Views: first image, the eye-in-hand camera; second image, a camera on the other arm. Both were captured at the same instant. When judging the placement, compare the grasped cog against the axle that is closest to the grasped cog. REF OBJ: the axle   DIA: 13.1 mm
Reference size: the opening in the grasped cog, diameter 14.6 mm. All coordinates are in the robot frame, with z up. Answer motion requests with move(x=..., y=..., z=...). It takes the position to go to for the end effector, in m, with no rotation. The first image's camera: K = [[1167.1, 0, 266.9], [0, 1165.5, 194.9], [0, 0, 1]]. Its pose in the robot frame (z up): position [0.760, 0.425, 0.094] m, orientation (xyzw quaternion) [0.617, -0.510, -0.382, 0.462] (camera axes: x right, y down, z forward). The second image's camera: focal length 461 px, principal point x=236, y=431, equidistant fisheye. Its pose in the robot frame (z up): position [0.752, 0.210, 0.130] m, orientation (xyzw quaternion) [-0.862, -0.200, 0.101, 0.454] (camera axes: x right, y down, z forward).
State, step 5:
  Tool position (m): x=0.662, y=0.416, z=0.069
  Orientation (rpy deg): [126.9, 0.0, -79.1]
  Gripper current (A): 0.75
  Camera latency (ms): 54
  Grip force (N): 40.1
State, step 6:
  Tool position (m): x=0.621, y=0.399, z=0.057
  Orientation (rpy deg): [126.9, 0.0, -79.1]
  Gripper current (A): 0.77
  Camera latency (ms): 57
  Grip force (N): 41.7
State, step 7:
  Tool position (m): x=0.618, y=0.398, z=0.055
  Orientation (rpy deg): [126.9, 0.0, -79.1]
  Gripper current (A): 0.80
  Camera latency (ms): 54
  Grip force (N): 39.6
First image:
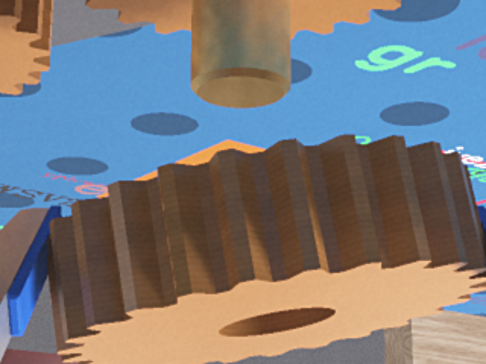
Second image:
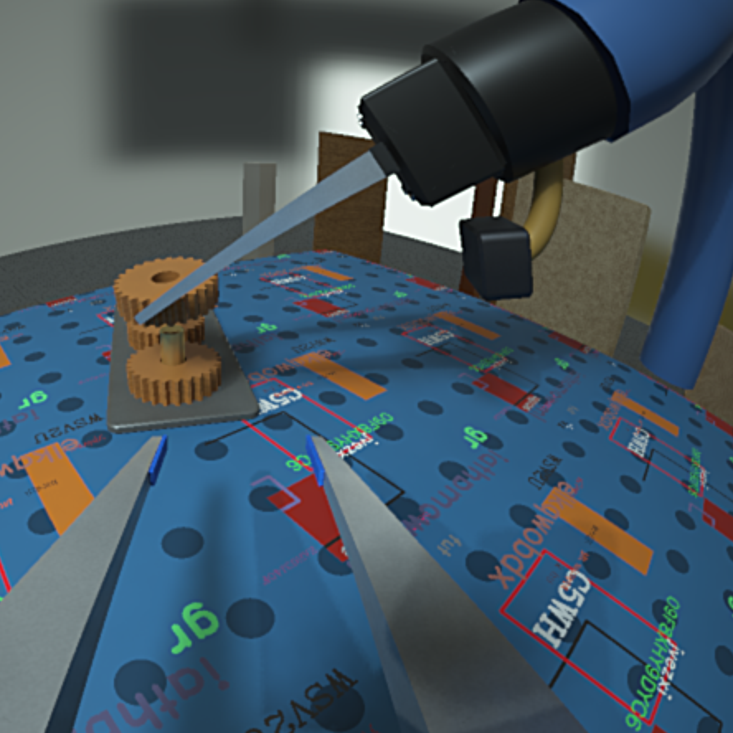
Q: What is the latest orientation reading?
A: [126.9, 0.0, -79.1]
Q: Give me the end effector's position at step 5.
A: x=0.662, y=0.416, z=0.069
